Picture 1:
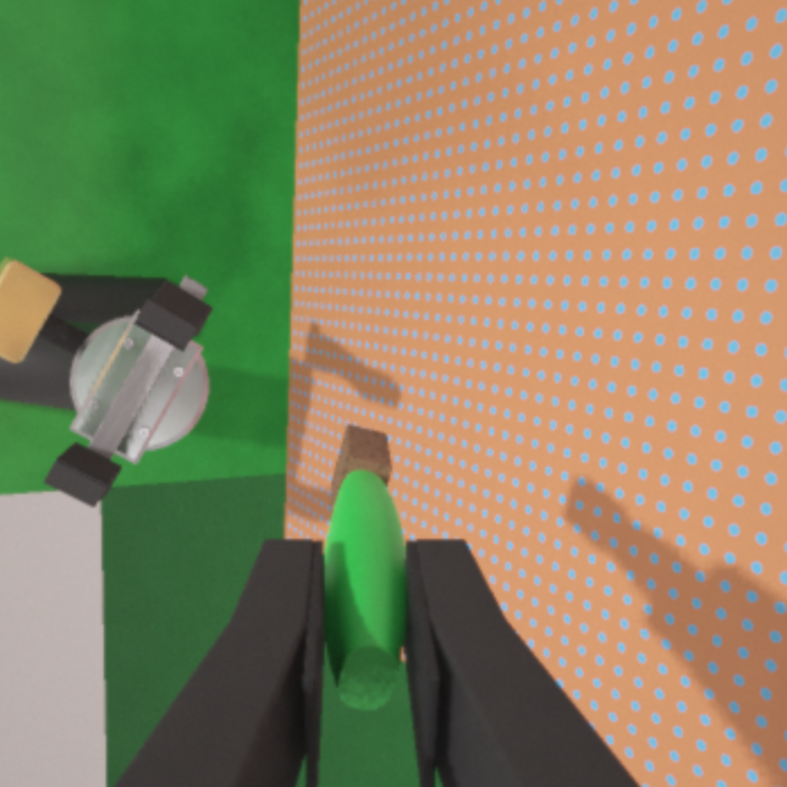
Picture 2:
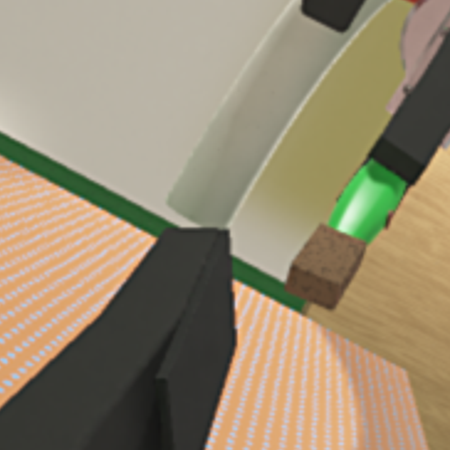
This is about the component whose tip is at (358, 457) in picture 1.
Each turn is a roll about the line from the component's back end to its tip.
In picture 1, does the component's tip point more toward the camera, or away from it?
away
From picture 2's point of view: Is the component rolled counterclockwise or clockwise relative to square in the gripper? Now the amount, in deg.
14° counterclockwise
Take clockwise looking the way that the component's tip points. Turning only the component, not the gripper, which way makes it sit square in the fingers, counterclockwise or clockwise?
counterclockwise
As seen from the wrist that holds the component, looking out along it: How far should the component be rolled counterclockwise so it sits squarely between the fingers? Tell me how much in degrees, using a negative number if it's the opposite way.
+14
